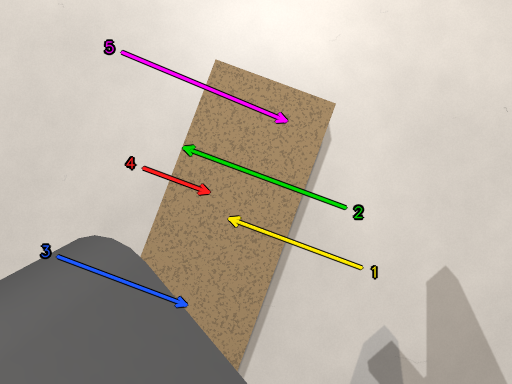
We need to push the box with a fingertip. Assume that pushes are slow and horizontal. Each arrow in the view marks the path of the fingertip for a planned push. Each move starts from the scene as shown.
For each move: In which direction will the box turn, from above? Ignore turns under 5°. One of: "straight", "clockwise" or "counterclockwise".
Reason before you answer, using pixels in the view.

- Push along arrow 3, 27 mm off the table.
Center of mass: (226, 216)
Path: (58, 256) to (185, 304)
Looking along the push, its line passes 46 mm right of the center of mass.
Pushing on the right turns it counterclockwise.
Answer: counterclockwise

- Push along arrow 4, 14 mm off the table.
Center of mass: (226, 216)
Path: (143, 168) to (208, 192)
Looking along the push, its line passes 8 mm left of the center of mass.
Pushing on the left turns it clockwise.
Answer: clockwise

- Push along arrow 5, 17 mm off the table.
Center of mass: (226, 216)
Path: (122, 52) to (285, 120)
Looking along the push, its line passes 56 mm left of the center of mass.
Pushing on the left turns it clockwise.
Answer: clockwise
